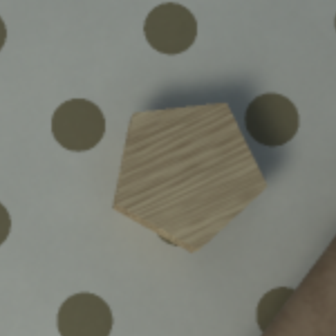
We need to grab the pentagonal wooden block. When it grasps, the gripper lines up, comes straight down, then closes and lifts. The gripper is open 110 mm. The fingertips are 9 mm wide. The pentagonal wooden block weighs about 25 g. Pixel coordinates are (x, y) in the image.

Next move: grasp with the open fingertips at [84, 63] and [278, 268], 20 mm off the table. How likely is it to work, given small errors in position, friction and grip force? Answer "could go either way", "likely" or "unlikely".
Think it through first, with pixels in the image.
Way in: clear.
Between the pads: nothing. They close 2 mm short of it.
Answer: unlikely
